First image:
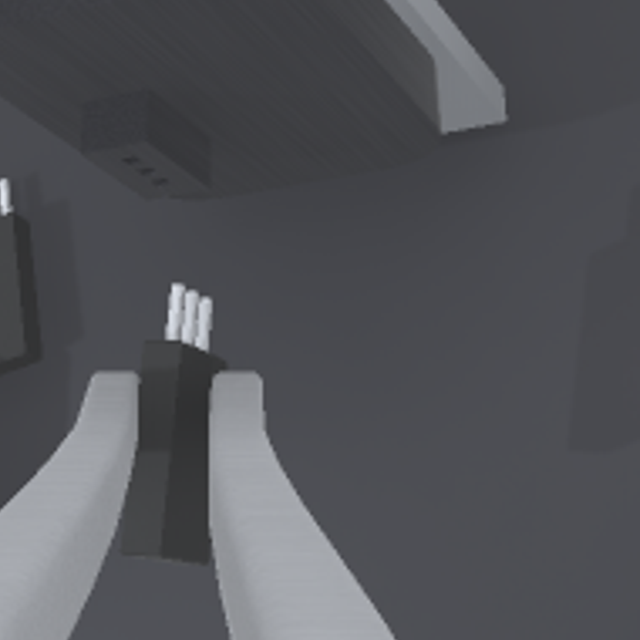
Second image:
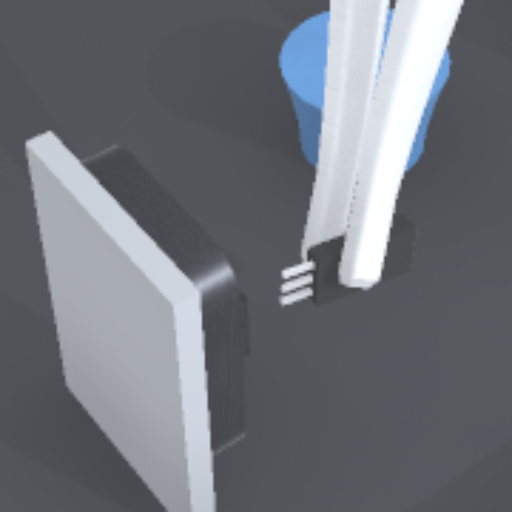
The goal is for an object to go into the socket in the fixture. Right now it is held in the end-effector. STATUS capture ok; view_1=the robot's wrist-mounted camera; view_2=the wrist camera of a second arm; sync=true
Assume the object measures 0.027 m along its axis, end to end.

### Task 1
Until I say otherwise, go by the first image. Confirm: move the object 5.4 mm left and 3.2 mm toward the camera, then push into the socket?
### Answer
Not yet. Swing the object's rear end 4.8° right and 7.1° toward the camera, pivoting on its tip. Then make that move, and slide it straight in.
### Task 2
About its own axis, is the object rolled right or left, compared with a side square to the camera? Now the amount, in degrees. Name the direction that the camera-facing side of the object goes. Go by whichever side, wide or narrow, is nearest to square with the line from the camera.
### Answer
left, 27.1°
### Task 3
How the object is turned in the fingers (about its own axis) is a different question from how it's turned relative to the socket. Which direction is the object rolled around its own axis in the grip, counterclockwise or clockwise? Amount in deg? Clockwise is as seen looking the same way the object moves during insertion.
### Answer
counterclockwise, 24.3°
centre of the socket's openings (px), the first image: (146, 172)
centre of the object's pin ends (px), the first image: (192, 291)
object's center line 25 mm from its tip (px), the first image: (168, 534)
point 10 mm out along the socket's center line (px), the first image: (144, 258)
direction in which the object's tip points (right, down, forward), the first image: [0.09, -0.91, 0.41]
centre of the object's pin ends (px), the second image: (282, 288)
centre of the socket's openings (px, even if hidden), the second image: (235, 312)
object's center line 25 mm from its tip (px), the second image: (397, 245)
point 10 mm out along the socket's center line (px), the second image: (280, 286)
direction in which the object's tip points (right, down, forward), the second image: [-0.86, 0.29, -0.41]
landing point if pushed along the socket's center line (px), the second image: (225, 320)
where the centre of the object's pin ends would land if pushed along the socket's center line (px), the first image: (194, 183)
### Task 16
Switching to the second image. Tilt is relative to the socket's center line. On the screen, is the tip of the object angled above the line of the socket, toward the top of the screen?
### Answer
Yes
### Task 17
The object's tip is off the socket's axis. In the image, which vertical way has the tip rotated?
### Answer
Up
